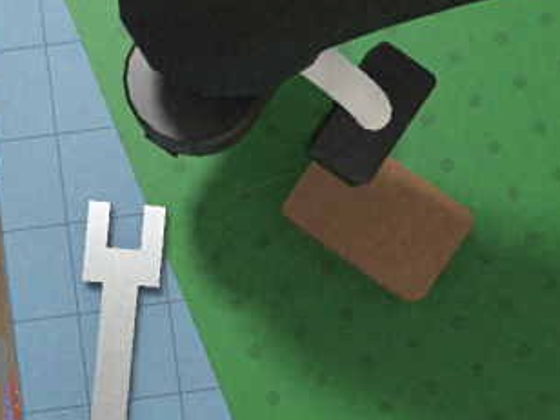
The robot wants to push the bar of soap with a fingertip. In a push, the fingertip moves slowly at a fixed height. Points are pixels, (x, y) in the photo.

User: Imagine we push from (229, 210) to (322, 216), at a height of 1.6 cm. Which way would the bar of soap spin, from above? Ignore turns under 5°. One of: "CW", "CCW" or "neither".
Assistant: neither
